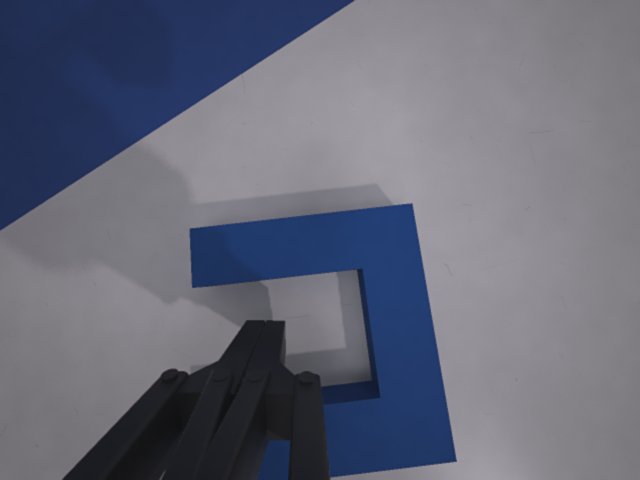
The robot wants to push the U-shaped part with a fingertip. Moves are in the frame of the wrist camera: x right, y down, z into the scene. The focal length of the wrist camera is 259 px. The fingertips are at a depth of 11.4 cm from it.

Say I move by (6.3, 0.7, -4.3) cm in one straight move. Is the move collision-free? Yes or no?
Yes

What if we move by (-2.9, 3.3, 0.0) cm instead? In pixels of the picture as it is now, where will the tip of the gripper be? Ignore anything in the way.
(201, 411)

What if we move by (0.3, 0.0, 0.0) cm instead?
(273, 336)

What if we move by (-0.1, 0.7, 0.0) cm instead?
(263, 352)

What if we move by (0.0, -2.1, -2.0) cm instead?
(255, 300)
